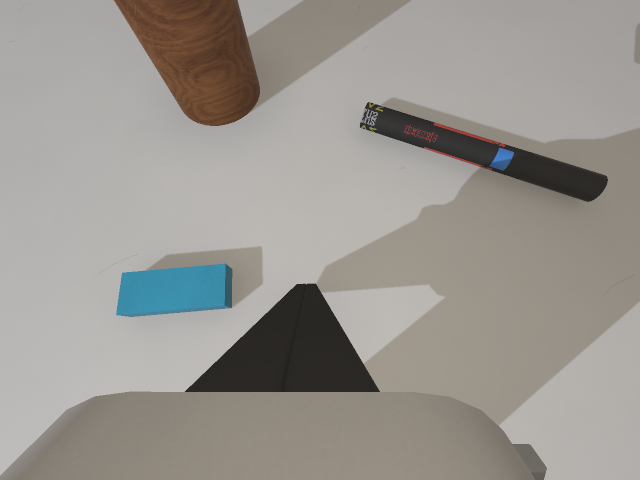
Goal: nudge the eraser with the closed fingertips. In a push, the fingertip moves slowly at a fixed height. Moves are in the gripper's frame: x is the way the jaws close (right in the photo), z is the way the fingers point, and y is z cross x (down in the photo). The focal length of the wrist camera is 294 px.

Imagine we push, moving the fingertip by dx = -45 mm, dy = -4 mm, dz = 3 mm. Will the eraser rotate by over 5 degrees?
No

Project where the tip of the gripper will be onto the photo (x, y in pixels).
(222, 282)
